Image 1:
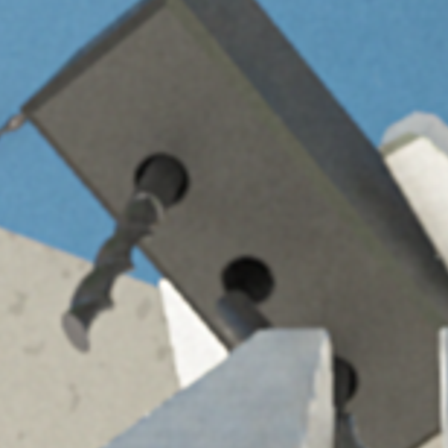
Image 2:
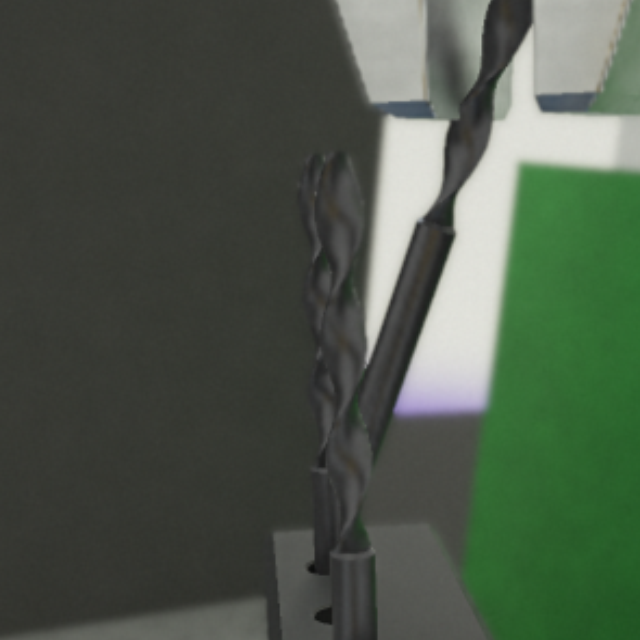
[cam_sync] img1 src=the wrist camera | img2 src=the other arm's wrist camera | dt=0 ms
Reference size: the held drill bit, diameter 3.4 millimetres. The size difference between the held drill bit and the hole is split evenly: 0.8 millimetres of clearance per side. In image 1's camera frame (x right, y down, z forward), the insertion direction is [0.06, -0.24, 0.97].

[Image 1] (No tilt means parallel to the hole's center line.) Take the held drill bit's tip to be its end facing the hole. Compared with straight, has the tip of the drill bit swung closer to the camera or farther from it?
farther
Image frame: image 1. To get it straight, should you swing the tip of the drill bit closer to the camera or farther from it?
closer
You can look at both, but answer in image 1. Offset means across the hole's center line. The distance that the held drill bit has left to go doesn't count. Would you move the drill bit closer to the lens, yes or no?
No
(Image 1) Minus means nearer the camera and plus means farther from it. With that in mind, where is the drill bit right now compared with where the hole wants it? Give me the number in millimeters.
-2 mm
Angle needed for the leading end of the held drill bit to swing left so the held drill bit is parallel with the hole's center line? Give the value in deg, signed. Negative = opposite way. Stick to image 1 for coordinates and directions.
-19
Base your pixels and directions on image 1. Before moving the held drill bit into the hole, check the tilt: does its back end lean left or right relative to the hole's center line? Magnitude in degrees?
right, 19°
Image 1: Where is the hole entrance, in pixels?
x=247, y=282
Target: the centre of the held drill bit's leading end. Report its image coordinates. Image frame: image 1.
x=232, y=308
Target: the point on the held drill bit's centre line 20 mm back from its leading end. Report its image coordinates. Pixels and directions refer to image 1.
x=298, y=385
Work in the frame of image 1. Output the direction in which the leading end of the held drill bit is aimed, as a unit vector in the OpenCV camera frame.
[-0.30, -0.17, 0.94]
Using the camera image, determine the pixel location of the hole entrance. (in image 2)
x=343, y=613
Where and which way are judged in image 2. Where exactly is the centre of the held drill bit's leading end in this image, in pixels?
x=349, y=479
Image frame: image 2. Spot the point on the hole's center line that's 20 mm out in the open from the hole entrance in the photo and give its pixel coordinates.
x=333, y=382
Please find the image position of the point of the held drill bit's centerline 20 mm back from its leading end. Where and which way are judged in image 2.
x=427, y=252
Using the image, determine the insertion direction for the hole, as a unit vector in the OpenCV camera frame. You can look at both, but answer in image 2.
[0.02, 0.95, 0.33]
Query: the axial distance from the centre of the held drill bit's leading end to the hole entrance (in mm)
11 mm
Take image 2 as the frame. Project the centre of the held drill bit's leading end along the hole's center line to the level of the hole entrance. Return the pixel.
x=354, y=606
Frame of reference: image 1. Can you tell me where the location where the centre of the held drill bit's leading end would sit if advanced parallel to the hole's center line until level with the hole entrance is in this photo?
x=246, y=264
